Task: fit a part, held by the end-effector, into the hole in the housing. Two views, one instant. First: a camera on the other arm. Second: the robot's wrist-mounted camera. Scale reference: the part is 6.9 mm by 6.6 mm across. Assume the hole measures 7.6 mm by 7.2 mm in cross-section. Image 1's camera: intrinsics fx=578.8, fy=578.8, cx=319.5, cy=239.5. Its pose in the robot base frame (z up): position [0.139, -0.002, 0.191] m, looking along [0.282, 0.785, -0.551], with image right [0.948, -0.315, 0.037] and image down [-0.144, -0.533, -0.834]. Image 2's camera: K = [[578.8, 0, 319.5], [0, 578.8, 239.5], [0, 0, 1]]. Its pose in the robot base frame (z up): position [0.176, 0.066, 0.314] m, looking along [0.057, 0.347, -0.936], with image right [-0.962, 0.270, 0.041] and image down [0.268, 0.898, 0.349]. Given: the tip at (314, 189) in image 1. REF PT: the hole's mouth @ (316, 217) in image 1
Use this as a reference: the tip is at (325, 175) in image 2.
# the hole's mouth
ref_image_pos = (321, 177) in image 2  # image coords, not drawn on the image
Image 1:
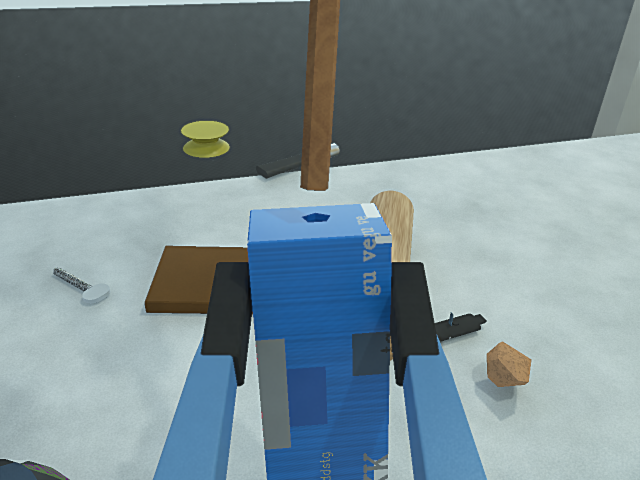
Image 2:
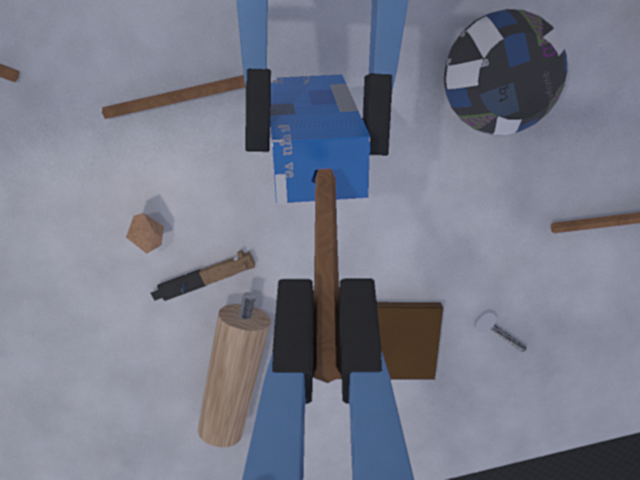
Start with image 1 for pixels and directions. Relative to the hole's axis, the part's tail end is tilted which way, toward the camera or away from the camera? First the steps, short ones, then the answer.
If it were straight, the part would be seen about 73° from end-on
It's seen about 82° from end-on
Its tail end leans 82 - 73 = 9° away from the camera, so its tip points toward the camera
=> away

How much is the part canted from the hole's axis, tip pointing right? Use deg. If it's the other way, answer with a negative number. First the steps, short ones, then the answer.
Tip at (314, 189)
30 mm back along its center line: (322, 59)
If it were straight, that would be at (310, 59)
The difference has a component of 12.3 px right
At about 4.44 px/mm, that's 12.3 / 4.44 = 2.8 mm
Its tail end leans asin(2.8 / 30) = 5° that way, so its tip points left
=> -5

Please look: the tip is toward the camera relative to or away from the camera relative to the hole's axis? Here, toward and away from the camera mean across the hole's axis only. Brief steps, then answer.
Image 1: tip at (314, 189), hole at (316, 217)
Image 2: tip at (325, 175), hole at (321, 177)
Let g be the gap along the axis, d the offset away from image 1's camera, and s the offset to the right in image 1
s ≈ -0.1 mm
In image 1 it looks 6.9 mm out along the axis: 0.94 g + 0.34 d = 6.9
In image 2 it looks -0.3 mm out along the axis: 0.45 g + 0.87 d - 0.22 s = -0.3
Solving: g = 9.2 mm, d = -5.1 mm
=> toward

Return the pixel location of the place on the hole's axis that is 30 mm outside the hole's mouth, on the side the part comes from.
(312, 97)

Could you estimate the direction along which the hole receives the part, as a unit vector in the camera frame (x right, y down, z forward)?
[0.03, 0.93, 0.37]

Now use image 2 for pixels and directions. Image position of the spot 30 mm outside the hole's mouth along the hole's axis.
(331, 220)

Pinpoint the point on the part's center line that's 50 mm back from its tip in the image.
(326, 280)

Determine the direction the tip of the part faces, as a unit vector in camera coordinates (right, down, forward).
[0.00, -0.65, 0.76]

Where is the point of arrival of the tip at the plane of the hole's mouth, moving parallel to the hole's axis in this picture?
(322, 164)

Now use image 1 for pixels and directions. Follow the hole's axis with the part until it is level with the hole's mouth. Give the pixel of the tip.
(316, 224)

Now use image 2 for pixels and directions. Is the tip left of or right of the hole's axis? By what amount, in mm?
right, 1.4 mm

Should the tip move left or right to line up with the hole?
left
